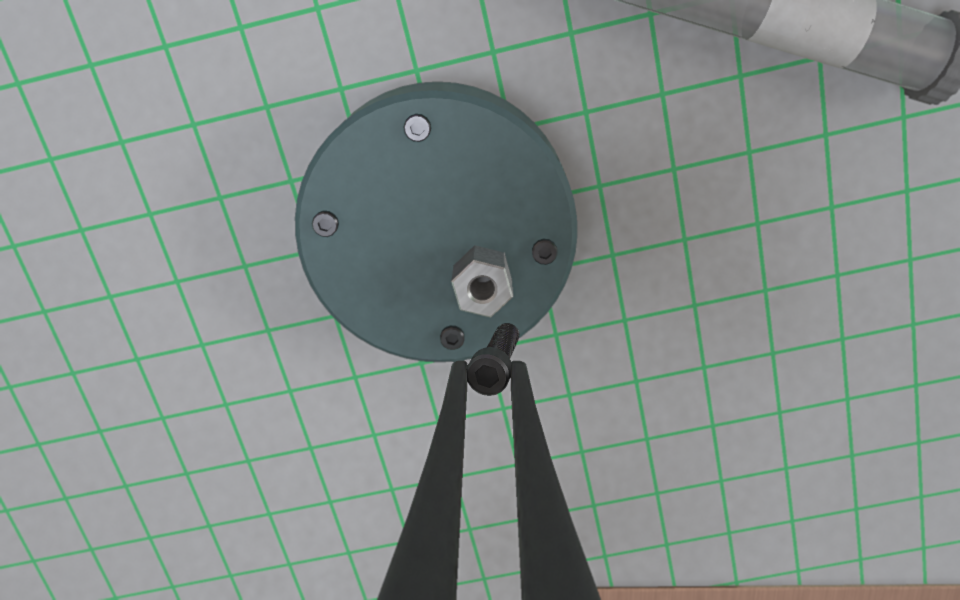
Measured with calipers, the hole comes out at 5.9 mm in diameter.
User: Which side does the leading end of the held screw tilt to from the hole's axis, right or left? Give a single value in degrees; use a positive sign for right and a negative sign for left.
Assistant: +10

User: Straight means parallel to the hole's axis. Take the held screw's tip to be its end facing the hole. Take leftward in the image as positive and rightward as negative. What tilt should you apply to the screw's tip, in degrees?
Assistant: 10°

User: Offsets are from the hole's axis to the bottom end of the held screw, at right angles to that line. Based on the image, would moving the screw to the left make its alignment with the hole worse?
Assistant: No

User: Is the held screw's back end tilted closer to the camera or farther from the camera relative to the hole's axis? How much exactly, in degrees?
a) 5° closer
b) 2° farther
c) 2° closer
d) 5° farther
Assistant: a

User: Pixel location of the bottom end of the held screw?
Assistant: (507, 334)

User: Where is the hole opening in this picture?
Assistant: (482, 289)

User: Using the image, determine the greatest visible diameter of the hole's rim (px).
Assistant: 25 px

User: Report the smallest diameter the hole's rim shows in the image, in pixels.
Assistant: 24 px

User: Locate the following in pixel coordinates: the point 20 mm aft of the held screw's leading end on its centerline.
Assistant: (489, 370)

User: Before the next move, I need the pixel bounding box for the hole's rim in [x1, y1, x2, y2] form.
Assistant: [469, 277, 494, 301]

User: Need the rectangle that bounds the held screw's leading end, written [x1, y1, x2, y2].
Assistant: [495, 322, 519, 345]

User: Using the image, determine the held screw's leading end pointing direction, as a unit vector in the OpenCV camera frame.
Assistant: [0.18, -0.28, 0.94]

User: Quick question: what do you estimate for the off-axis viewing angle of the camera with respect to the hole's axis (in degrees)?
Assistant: 21°

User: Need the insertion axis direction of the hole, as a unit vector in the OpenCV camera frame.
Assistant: [0.00, -0.36, 0.93]

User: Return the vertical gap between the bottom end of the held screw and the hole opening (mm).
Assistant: 25 mm

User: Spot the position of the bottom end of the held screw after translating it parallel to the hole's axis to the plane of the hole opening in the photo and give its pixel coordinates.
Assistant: (505, 289)

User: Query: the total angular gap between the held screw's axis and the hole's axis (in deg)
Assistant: 11°
